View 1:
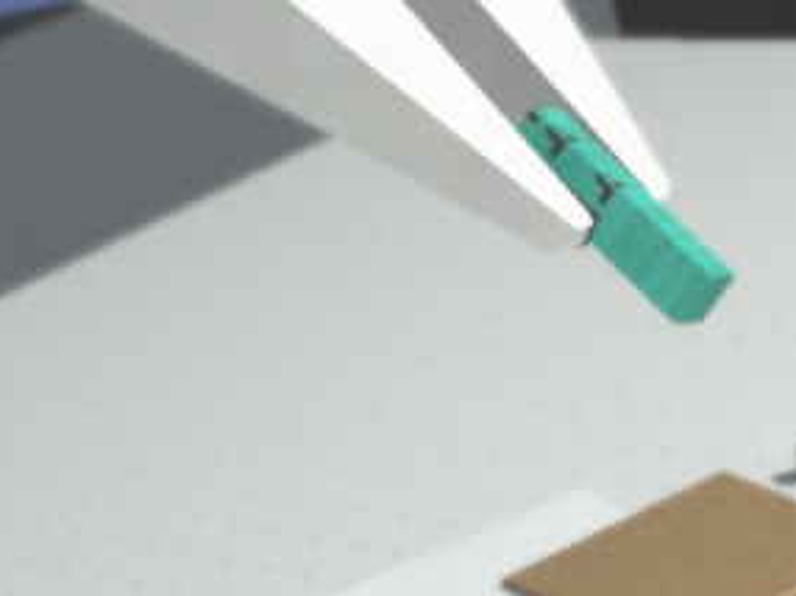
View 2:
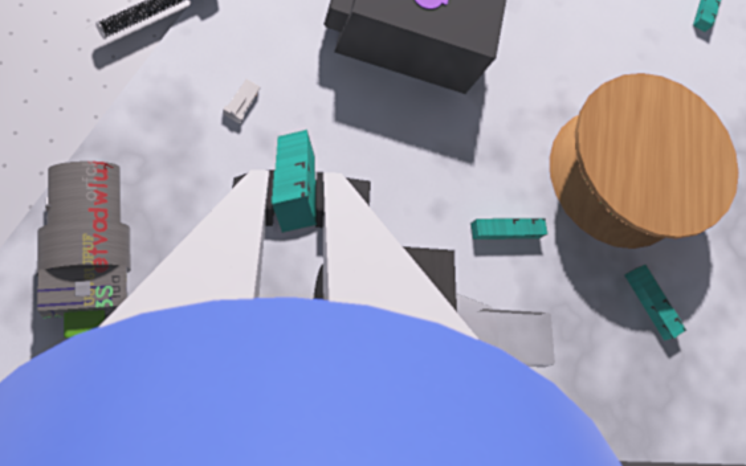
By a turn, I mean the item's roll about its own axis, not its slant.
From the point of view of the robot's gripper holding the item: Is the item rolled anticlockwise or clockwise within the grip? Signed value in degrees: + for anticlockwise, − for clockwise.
17.2
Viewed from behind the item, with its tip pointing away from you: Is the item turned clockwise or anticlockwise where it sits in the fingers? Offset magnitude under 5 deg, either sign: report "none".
anticlockwise
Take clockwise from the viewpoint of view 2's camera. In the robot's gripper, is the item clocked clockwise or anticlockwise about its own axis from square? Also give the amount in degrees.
17.2 deg anticlockwise
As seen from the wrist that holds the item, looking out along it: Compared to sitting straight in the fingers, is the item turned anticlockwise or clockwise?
anticlockwise
